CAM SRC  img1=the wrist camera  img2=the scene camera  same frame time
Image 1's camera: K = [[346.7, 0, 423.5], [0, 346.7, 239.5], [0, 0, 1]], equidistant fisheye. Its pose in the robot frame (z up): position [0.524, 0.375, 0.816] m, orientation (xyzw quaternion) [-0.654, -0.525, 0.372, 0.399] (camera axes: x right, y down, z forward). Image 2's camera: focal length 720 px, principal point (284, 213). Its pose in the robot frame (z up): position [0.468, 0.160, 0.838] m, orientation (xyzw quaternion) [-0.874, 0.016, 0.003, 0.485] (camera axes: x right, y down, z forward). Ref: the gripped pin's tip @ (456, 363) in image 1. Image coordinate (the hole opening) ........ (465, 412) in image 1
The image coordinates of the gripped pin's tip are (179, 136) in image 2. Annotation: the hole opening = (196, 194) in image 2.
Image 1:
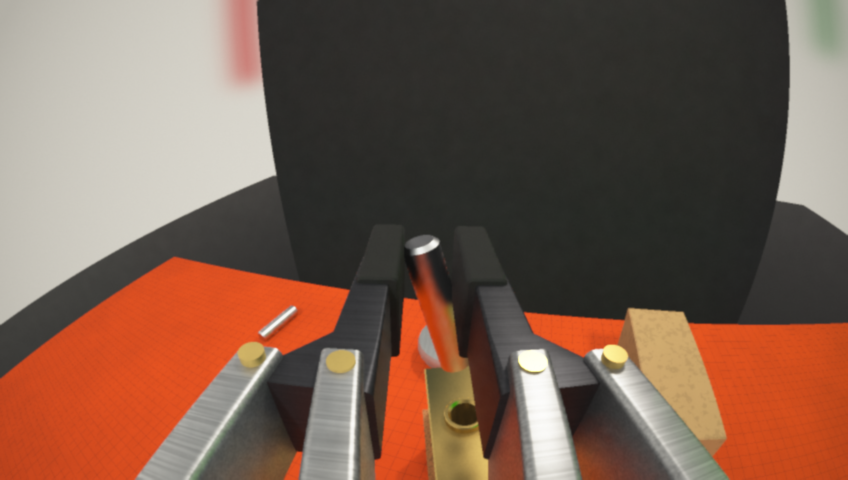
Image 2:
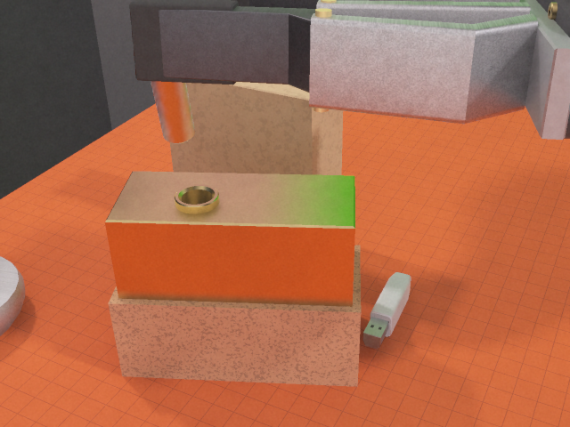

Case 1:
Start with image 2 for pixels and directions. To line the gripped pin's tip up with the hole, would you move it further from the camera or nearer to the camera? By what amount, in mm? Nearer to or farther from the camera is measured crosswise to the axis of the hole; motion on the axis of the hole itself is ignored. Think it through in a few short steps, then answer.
Image 2: leading end at (179, 136), hole at (196, 194)
Image 1: leading end at (456, 363), hole at (465, 412)
Let g be the gap along the axis, d the offset away from image 2's camera, and s the offset to the right in image 2
s ≈ -3.9 mm
In image 2 it looks 21.8 mm out along the axis: 0.87 g + 0.5 d = 21.8
In image 1 it looks -3.3 mm across the axis (right is positive): 0.92 d + 0.4 s = -3.3
Solving: g = 26.1 mm, d = -1.9 mm
Answer: 1.9 mm further
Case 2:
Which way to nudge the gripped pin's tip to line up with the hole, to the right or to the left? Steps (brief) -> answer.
Leading end at (179, 136), hole at (196, 194)
Gap along the axis ≈ 26.3 mm
Pushed straight in, it lands at (186, 198)
Its miss has a component of 10.3 px to the left
Scale that way ≈ 2.63 px/mm
Offset = 10.3 / 2.63 = 3.9 mm
Answer: Right
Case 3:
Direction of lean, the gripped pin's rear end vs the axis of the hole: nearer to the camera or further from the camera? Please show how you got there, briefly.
Leading end at (179, 136)
20 mm back along its center line: (170, 89)
If it were straight, that would be at (174, 84)
The difference has a component of 4.0 px nearer to the camera
At about 1.08 px/mm, that's 4.0 / 1.08 = 3.7 mm
Its rear end leans asin(3.7 / 20) = 11° that way, so its leading end points further from the camera
Answer: Nearer
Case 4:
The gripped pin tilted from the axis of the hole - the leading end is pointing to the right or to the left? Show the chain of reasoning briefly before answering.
Leading end at (179, 136)
20 mm back along its center line: (170, 89)
If it were straight, that would be at (174, 84)
The difference has a component of 4.7 px to the left
At about 2.92 px/mm, that's 4.7 / 2.92 = 1.6 mm
Its rear end leans asin(1.6 / 20) = 5° that way, so its leading end points to the right
Answer: Right
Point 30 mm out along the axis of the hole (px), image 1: (465, 361)
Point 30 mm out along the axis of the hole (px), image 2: (189, 123)
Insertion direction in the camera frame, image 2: [0.02, 0.85, 0.53]
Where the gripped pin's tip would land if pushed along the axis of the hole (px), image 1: (457, 407)
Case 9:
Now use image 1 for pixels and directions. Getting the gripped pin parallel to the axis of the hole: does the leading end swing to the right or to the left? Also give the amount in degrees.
12° left
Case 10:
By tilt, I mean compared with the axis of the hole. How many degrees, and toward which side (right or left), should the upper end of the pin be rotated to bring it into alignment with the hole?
12° to the right
